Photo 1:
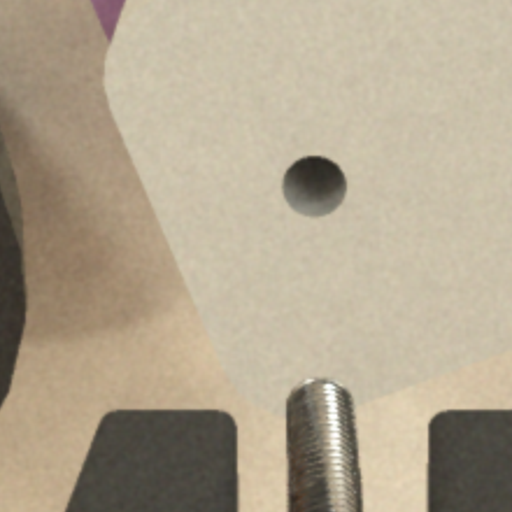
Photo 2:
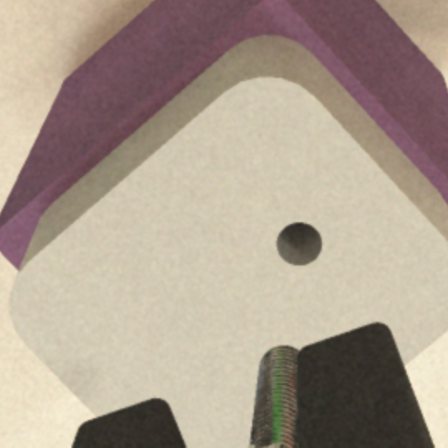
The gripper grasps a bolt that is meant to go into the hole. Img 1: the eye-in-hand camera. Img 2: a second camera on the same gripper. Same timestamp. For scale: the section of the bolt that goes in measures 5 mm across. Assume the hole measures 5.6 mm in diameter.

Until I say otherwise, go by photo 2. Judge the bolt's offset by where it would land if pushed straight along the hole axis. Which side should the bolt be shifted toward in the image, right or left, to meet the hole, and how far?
Right, 1.8 mm
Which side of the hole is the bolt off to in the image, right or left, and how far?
Left, 1.8 mm
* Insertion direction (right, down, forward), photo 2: [0.00, -0.20, 0.98]
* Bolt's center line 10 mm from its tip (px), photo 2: (279, 412)
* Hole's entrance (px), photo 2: (299, 244)
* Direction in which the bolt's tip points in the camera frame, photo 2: [0.04, -0.20, 0.98]
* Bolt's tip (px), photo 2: (284, 367)
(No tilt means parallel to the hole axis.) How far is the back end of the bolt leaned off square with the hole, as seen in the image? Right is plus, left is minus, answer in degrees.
-2.2°
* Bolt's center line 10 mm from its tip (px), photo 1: (323, 474)
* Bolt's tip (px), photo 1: (320, 407)
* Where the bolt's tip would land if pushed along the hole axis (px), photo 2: (284, 228)
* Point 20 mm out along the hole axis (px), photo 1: (310, 273)
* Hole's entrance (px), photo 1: (314, 186)
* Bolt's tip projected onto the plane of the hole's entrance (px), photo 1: (326, 213)
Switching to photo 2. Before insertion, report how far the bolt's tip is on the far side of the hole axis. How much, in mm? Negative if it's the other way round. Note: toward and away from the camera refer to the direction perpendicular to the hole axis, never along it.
-2.0
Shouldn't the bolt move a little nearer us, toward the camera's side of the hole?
No
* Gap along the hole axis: 39.0 mm
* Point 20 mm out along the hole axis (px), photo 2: (300, 309)
